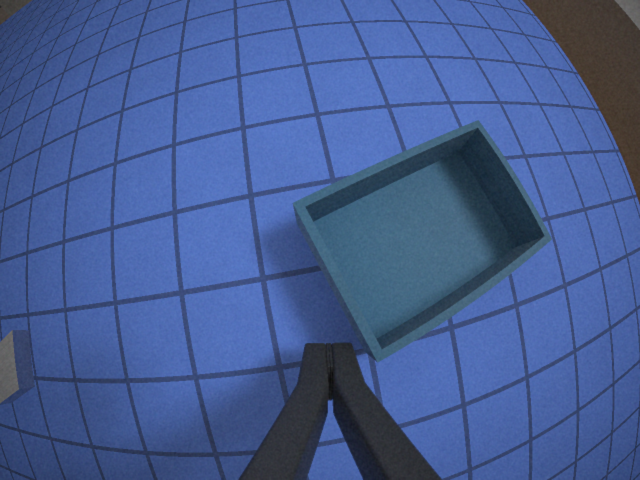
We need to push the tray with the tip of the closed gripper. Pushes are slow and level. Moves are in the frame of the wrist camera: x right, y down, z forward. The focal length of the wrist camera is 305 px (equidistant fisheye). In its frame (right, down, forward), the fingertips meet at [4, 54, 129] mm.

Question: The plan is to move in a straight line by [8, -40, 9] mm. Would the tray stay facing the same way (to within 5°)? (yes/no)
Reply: no

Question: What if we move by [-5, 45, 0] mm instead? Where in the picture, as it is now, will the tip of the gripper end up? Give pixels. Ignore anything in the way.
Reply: [316, 439]

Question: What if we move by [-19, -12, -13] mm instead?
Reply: [282, 345]

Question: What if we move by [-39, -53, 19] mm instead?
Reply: [248, 241]

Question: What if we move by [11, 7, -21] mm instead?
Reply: [358, 395]
